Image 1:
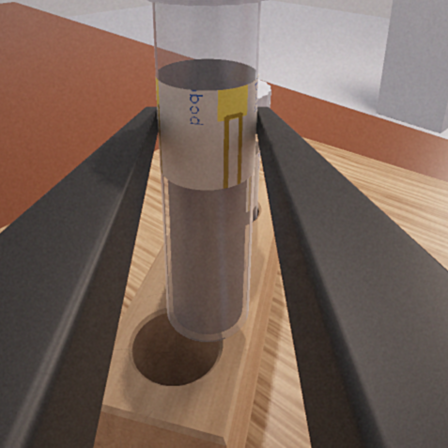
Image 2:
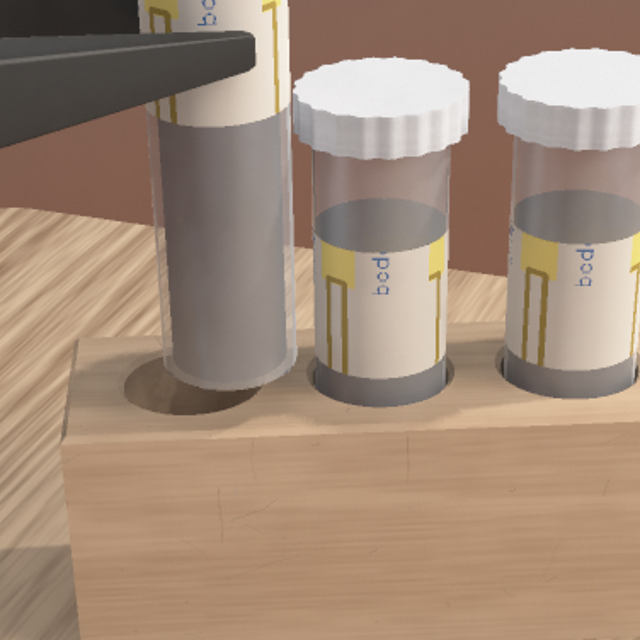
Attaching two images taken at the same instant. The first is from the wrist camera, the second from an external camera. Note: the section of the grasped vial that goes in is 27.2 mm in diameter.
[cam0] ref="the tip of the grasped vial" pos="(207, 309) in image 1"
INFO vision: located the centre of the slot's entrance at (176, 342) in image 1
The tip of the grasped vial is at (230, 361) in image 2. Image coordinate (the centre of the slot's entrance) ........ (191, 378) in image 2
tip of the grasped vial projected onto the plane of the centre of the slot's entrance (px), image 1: (207, 328)
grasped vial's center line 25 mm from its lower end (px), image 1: (207, 249)
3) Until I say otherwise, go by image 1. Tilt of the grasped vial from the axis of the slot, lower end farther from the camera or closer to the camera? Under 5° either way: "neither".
neither
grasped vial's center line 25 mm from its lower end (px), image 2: (224, 249)
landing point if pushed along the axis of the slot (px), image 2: (232, 397)
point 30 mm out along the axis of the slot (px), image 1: (173, 271)
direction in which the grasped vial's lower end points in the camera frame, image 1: [0.00, 0.92, 0.38]
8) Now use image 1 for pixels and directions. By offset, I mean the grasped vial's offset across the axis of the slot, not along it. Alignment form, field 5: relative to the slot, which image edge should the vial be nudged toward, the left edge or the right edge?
Left edge
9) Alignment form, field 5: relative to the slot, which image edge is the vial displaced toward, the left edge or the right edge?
Right edge
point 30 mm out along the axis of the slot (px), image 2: (183, 248)
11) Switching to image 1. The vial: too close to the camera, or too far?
Too far
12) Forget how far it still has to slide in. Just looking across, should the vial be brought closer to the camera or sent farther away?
closer
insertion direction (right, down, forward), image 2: [0.04, 0.84, 0.54]
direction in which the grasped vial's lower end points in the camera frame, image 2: [0.04, 0.84, 0.54]
